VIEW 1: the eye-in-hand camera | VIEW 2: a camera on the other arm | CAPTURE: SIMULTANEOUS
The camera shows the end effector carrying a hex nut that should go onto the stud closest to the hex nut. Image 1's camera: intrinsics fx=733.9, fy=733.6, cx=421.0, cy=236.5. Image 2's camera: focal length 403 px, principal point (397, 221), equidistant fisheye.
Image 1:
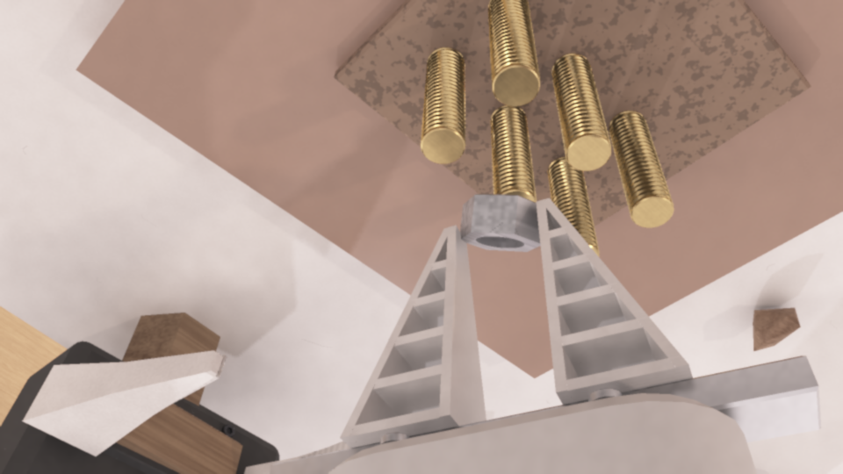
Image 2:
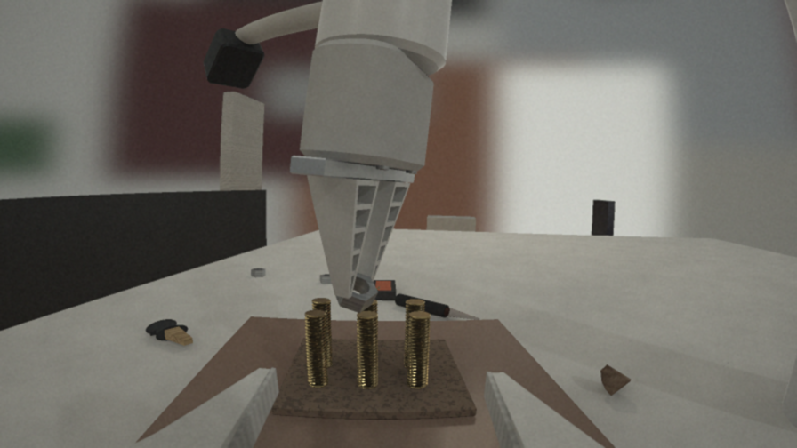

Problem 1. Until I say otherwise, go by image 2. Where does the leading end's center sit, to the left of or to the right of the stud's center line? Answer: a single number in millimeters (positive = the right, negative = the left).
-6.6

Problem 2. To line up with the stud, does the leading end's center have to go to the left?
No

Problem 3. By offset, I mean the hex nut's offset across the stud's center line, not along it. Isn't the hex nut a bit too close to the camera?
No

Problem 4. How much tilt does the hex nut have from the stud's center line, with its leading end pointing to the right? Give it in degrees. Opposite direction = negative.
-18.0

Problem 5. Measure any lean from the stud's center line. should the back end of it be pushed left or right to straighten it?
left

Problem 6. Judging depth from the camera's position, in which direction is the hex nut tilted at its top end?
Toward the camera's position

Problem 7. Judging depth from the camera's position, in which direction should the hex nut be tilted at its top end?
Away from the camera's position
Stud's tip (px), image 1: (515, 206)
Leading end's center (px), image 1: (503, 204)
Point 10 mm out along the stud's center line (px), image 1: (517, 235)
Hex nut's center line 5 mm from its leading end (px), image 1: (501, 226)
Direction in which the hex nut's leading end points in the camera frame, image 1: [0.12, -0.97, 0.22]
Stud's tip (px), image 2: (367, 314)
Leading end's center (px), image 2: (352, 297)
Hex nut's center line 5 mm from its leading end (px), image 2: (355, 290)
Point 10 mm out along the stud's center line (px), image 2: (367, 292)
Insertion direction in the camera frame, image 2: [-0.02, 1.00, 0.08]
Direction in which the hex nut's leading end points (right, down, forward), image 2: [-0.37, 0.77, 0.52]
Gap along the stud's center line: 6.9 mm
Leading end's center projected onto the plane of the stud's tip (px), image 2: (352, 312)
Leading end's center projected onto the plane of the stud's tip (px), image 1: (502, 185)

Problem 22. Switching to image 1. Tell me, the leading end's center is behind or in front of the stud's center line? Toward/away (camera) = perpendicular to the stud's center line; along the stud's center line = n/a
In front

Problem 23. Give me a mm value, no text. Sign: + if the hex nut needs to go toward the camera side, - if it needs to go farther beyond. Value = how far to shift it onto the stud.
-6.5
